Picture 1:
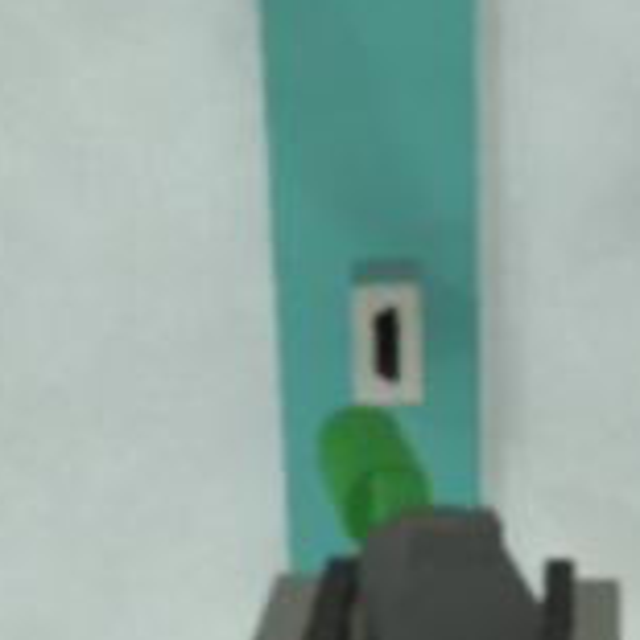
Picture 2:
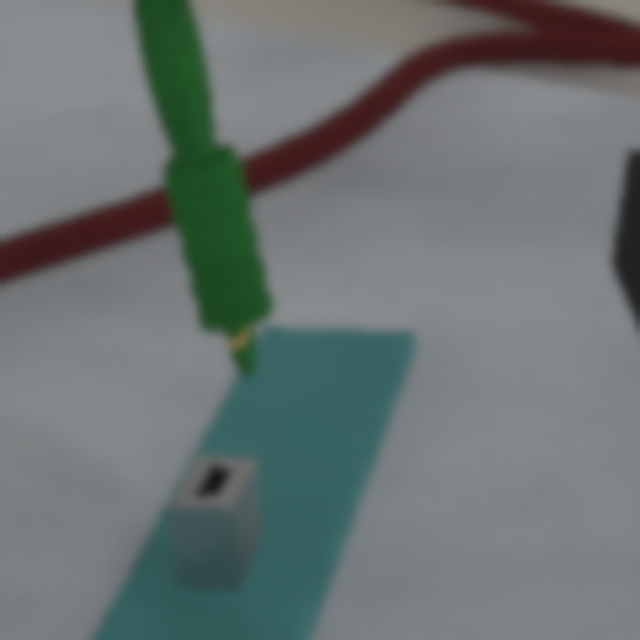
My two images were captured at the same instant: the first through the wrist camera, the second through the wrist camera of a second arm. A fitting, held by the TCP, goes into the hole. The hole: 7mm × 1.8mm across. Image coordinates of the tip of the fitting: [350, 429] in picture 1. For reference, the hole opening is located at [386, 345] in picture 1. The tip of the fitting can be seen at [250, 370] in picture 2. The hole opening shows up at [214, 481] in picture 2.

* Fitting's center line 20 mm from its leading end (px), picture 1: [383, 500]
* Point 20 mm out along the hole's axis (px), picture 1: [385, 420]
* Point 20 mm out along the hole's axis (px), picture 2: [201, 290]
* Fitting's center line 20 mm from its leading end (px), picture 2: [205, 183]
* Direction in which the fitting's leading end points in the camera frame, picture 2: [0.25, 0.92, 0.29]
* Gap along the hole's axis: 10.1 mm
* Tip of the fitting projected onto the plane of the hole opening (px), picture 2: [256, 464]
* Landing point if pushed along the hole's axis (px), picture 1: [352, 391]

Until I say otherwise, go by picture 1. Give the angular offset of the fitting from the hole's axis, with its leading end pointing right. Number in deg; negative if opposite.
-9

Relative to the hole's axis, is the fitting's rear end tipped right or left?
Right

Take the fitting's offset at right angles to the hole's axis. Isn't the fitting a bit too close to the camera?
No

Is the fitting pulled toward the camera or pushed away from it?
pushed

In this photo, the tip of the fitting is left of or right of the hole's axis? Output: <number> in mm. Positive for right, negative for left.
-3.0

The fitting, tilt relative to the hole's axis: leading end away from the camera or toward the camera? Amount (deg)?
4 deg away
